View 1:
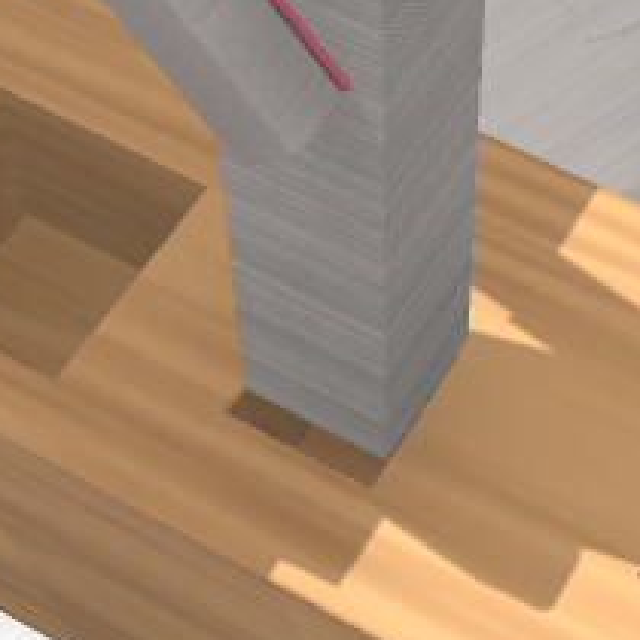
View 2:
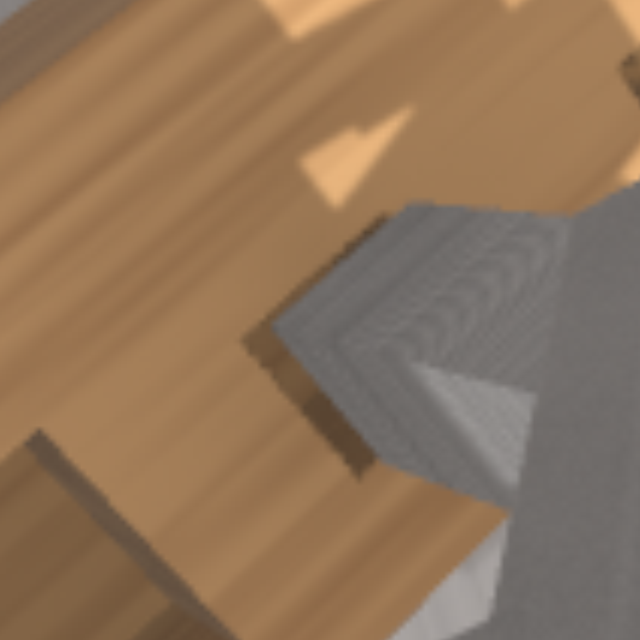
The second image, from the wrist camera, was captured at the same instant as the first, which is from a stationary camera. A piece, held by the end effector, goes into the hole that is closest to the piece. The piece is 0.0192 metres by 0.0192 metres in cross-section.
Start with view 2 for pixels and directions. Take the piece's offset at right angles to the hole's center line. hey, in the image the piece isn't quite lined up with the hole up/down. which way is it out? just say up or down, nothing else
up
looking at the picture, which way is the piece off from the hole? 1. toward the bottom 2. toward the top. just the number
2
